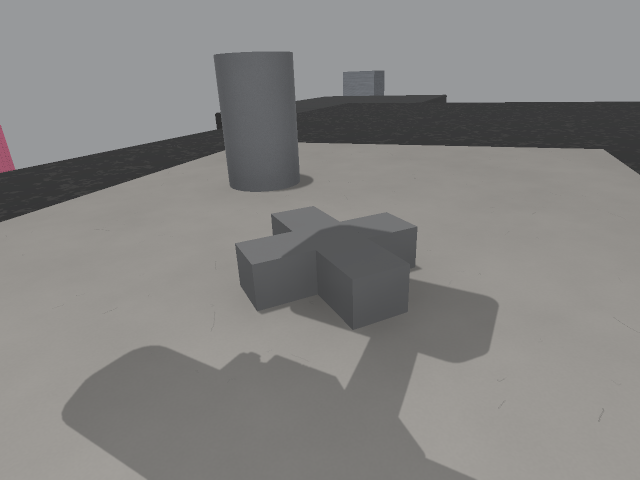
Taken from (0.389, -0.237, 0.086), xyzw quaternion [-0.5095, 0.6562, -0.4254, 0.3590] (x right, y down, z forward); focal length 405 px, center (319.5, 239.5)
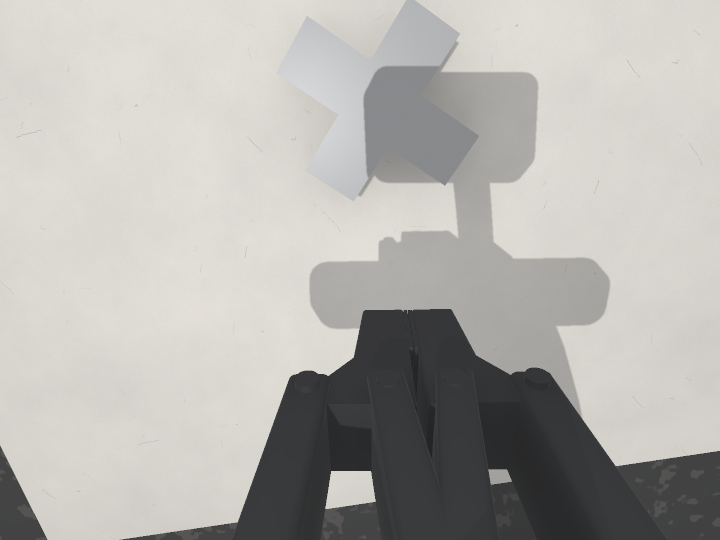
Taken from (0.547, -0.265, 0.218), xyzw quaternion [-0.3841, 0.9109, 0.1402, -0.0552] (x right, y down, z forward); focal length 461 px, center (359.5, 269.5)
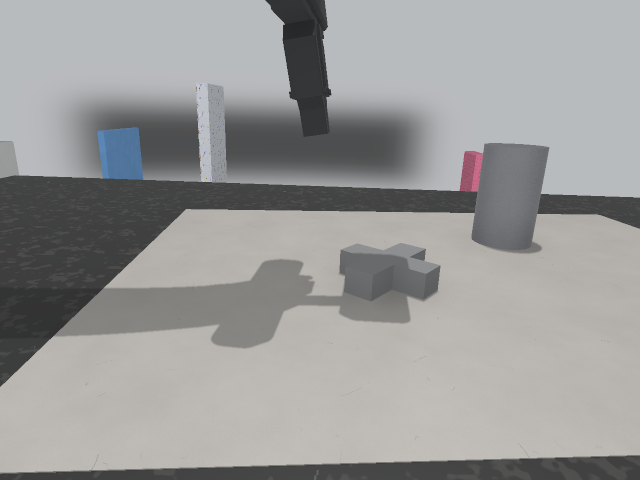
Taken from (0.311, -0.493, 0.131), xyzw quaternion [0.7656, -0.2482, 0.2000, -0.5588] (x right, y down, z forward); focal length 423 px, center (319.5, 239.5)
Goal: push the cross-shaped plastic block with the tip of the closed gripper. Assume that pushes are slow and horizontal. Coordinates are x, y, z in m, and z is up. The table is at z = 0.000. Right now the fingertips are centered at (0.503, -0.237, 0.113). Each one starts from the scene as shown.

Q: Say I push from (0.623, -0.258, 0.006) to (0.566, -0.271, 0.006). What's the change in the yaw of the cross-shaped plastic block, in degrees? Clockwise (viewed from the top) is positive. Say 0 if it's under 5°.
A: 0

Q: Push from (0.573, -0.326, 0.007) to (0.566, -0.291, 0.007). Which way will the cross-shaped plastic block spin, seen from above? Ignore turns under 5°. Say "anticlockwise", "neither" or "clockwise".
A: anticlockwise

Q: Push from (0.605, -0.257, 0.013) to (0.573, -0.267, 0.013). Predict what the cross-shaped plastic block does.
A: It slides along with almost no turn.

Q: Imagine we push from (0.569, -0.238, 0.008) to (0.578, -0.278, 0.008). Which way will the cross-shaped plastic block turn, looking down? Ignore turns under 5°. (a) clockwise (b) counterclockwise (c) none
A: a

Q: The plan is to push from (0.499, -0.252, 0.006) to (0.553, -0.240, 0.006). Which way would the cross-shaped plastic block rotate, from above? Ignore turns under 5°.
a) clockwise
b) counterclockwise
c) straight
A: a

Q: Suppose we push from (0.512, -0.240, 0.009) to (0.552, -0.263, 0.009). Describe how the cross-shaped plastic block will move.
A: It slides, and turns clockwise by about 35° (seen from above).
